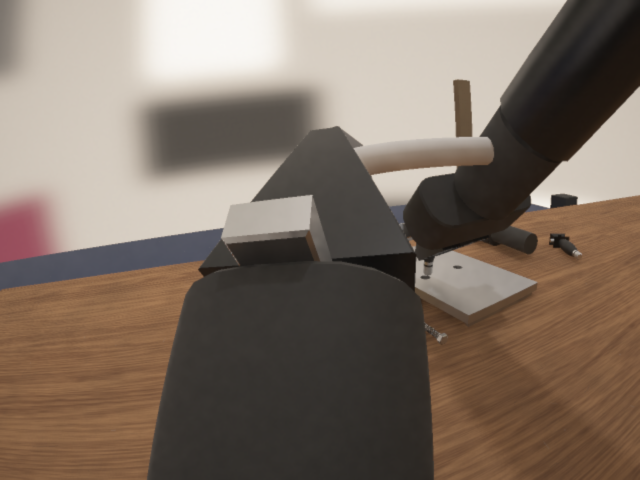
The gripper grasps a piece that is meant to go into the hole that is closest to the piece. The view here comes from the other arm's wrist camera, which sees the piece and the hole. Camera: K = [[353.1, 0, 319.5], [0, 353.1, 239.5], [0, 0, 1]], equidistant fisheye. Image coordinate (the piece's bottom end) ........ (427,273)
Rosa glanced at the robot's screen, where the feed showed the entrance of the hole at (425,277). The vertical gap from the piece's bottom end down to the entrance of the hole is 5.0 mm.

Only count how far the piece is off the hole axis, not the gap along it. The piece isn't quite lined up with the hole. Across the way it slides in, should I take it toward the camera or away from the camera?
away
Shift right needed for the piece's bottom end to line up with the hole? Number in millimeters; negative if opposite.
-2
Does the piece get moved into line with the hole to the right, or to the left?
left
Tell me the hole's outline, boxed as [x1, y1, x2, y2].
[420, 275, 430, 279]
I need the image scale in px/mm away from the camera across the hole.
0.5
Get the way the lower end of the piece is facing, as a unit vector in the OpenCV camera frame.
[0.04, 0.94, 0.33]
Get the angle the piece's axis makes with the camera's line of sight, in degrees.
65 degrees
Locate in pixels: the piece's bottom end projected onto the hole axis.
(425,271)
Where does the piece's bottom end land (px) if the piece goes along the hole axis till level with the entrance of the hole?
(427,279)
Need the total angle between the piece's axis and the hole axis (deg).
4 degrees
